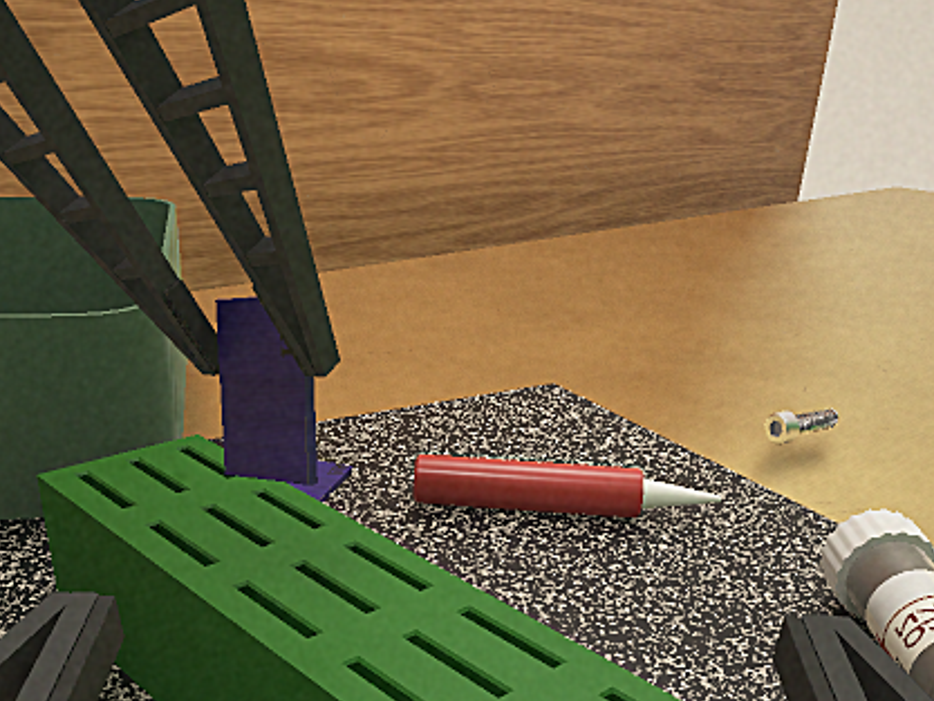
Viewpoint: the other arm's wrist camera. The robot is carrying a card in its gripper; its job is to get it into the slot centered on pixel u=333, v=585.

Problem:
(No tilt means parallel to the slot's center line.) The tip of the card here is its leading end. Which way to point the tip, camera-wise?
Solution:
Away from the camera.
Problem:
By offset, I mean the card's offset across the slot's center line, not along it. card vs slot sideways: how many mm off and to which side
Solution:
12 mm, left
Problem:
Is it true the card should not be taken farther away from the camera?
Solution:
No
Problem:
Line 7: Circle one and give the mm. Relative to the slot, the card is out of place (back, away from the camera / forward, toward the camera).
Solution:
Forward, toward the camera, 8 mm
